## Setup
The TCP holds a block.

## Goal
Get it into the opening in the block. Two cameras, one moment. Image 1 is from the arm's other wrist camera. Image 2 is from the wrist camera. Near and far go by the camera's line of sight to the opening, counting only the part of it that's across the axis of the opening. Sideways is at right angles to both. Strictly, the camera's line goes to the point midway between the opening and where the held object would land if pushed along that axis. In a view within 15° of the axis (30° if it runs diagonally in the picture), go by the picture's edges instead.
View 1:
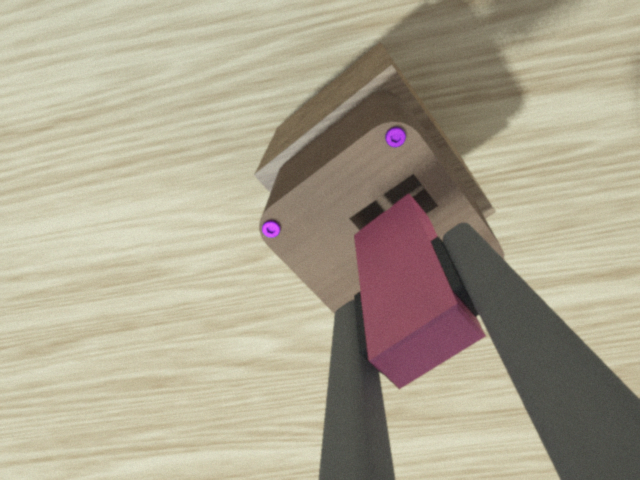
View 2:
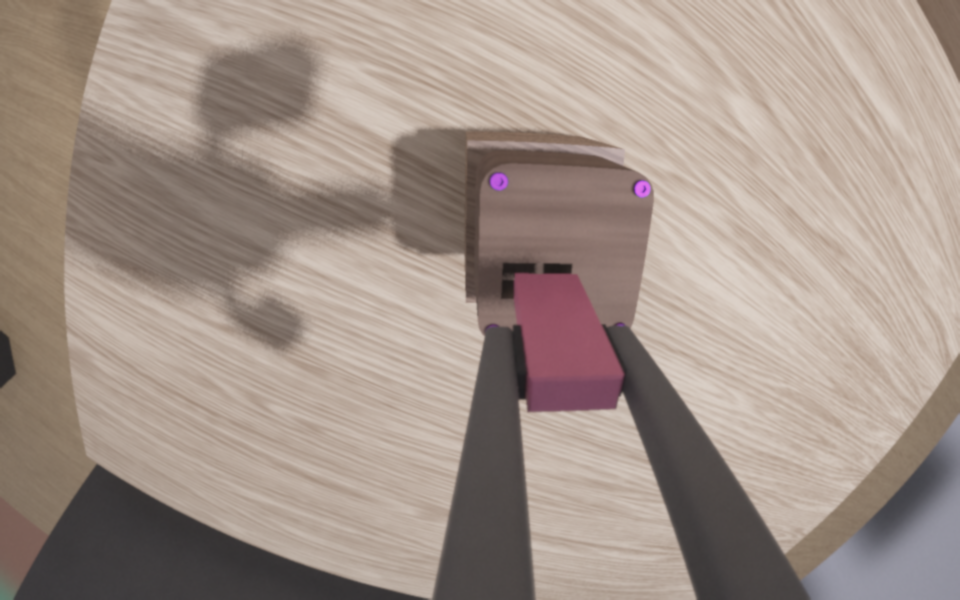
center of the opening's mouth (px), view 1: (393, 212)
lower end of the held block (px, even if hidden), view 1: (390, 225)
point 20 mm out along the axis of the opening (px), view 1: (399, 245)
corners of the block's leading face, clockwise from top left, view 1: (356, 234), (408, 195), (425, 216), (374, 253)
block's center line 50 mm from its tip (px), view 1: (421, 331)
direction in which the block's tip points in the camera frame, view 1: [0.00, -0.43, 0.90]
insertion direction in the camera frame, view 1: [0.04, -0.47, 0.88]
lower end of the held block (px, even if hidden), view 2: (545, 286)
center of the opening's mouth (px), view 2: (536, 281)
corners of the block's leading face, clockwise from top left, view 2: (516, 274), (574, 275), (572, 298), (516, 298)
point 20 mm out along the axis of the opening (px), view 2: (547, 308)
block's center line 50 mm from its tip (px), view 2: (571, 380)
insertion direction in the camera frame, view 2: [-0.06, -0.43, 0.90]
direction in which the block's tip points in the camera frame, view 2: [0.00, -0.43, 0.90]
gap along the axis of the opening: 5.6 mm
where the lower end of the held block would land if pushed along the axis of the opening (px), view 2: (542, 279)
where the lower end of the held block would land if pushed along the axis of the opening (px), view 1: (389, 216)
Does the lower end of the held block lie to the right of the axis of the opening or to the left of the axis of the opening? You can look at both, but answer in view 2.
right
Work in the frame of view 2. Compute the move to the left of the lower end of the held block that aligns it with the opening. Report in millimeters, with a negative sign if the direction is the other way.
1.9
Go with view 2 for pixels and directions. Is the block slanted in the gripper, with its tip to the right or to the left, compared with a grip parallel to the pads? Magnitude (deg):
0 degrees
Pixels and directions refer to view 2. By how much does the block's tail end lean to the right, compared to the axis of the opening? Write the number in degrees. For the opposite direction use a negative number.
-3
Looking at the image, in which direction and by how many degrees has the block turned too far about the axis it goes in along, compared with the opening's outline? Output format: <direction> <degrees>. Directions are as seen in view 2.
counterclockwise 2
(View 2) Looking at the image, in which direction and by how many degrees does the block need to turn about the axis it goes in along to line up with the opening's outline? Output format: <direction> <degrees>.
clockwise 2
